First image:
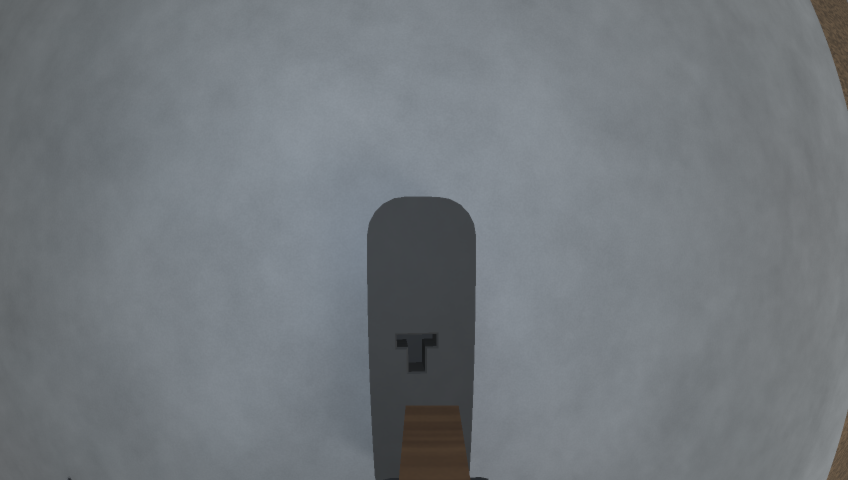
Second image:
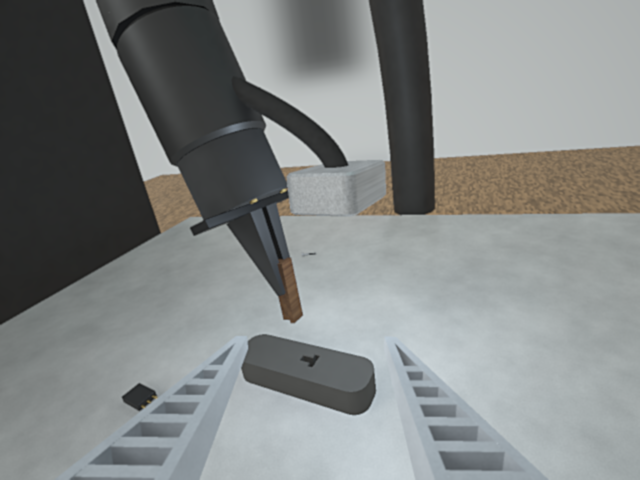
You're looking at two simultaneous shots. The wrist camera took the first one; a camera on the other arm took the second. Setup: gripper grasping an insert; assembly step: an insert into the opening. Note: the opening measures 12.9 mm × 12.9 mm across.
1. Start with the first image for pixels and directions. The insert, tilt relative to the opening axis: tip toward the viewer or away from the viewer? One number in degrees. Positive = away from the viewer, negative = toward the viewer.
-4
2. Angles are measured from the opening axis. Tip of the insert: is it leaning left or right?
Right.
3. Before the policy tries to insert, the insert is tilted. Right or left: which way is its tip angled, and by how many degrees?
Right, 8 degrees
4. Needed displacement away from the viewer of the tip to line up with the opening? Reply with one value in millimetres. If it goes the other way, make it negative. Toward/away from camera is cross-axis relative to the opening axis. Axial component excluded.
-7.7
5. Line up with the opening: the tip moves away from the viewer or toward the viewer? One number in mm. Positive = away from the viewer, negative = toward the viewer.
-7.7
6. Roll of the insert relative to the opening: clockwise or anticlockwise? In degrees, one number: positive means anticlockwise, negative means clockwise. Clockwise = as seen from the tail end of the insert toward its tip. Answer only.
0
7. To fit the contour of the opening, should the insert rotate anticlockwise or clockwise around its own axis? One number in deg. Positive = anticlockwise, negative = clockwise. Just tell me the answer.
0
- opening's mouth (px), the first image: (416, 353)
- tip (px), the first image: (431, 426)
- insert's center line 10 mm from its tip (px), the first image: (432, 451)
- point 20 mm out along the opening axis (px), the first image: (423, 374)
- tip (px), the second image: (292, 318)
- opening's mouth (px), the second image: (308, 359)
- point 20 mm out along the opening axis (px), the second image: (304, 338)
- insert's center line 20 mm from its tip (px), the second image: (286, 293)
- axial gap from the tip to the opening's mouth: 36.2 mm
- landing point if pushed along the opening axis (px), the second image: (299, 357)
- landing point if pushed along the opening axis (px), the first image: (417, 376)
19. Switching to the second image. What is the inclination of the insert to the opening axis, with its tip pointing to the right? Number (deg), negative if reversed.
+1
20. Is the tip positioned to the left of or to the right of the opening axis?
left
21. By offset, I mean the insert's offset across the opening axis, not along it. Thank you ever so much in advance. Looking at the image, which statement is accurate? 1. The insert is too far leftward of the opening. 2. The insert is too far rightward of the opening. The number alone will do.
1
